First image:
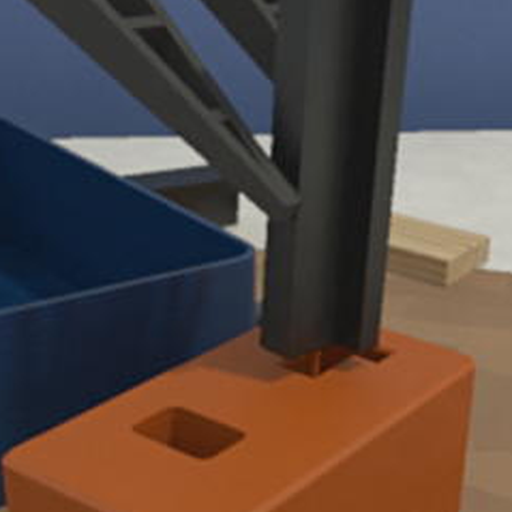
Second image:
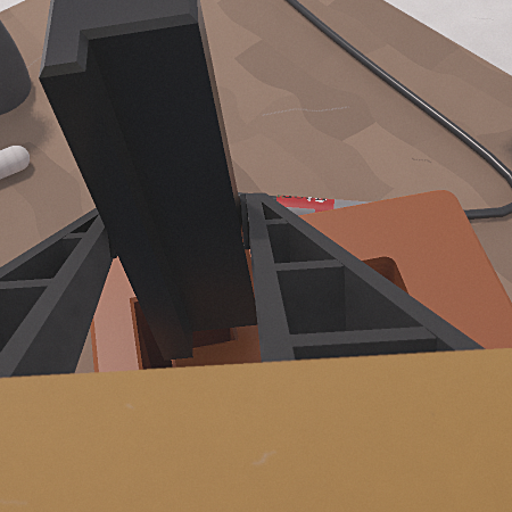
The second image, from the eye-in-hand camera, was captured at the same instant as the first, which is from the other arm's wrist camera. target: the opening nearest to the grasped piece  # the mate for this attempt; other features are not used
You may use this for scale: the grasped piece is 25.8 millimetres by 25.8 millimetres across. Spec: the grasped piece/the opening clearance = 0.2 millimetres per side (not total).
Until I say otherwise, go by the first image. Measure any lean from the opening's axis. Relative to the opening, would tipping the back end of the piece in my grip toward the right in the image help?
No
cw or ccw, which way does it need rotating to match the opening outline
ccw
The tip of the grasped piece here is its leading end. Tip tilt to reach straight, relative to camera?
5° away from the camera.
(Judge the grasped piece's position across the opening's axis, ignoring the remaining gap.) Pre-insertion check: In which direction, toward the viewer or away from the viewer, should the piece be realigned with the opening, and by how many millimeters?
Away from the viewer, 7 mm
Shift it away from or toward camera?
Away
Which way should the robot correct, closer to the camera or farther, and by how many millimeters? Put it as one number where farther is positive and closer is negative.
+7 mm
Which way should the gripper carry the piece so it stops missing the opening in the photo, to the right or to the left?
It should carry it to the right.
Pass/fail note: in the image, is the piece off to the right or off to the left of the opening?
Off to the left
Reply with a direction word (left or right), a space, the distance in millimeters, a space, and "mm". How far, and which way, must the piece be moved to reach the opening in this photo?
right 5 mm
